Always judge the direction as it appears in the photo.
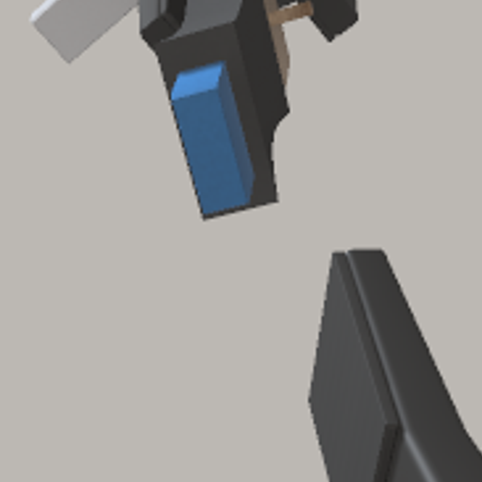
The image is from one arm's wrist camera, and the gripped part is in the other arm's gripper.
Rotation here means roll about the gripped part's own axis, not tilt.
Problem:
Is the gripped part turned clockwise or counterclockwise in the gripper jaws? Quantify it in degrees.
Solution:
24° clockwise

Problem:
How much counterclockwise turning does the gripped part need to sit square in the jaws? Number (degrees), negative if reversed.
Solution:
24
